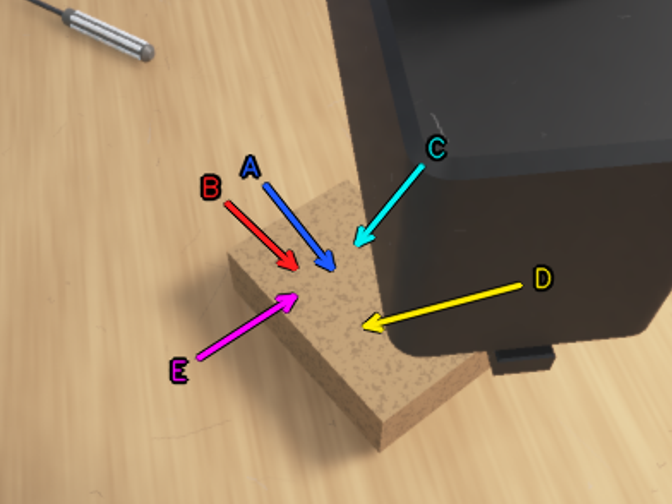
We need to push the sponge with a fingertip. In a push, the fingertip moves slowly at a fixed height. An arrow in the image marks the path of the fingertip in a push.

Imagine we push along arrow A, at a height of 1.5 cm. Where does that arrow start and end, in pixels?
From (265, 185) to (331, 267)

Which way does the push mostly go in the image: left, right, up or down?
down

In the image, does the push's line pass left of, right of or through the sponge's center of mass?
Through it

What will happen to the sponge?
It slides along with almost no turn.
